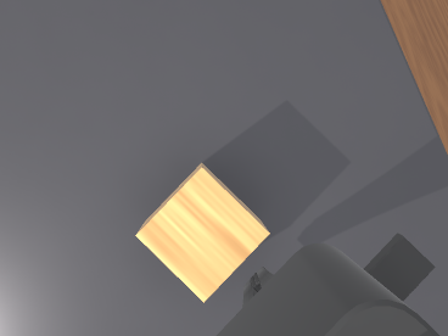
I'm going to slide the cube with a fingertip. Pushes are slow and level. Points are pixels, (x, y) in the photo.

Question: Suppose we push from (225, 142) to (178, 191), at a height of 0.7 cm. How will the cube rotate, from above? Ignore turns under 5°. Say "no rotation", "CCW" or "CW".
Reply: CCW
